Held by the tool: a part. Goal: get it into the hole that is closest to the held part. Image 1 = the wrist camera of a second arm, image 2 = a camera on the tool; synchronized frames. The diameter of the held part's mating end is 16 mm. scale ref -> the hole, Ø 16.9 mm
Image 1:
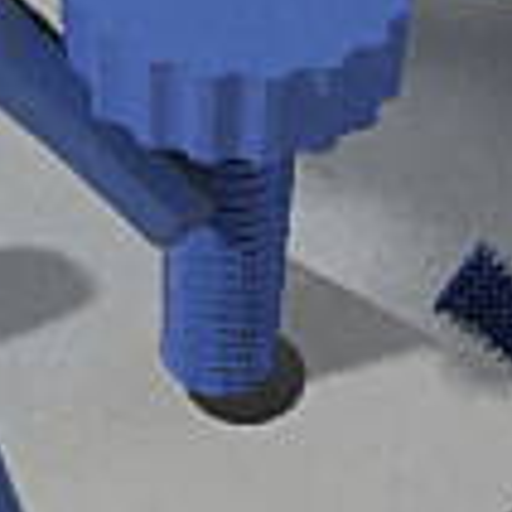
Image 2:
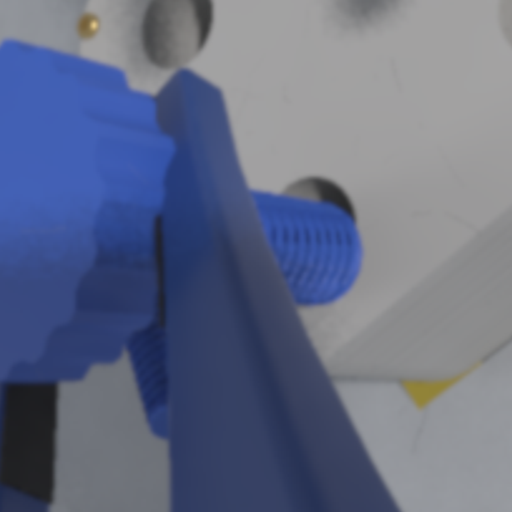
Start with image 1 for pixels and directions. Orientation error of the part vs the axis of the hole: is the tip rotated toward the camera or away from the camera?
Toward
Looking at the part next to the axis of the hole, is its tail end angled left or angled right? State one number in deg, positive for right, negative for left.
1
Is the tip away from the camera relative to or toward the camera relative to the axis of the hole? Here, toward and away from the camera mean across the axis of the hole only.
Away
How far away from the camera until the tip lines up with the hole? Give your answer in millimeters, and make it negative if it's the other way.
-2.9
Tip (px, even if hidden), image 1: (218, 353)
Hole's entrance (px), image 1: (244, 374)
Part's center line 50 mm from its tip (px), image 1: (233, 66)
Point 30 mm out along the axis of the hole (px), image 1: (251, 221)
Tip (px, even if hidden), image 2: (320, 255)
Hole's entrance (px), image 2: (309, 230)
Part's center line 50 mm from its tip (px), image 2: (79, 222)
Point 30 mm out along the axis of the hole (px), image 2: (184, 202)
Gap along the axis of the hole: 0.5 mm
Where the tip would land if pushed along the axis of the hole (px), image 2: (322, 255)
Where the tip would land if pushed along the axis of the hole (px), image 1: (217, 355)
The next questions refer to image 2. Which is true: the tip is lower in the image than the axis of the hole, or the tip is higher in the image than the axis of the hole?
Lower
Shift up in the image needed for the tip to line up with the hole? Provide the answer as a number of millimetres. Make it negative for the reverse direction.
3.3
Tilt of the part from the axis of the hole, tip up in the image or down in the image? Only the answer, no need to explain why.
Up
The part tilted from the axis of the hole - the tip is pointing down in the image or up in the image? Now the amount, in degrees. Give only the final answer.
Up, 2°
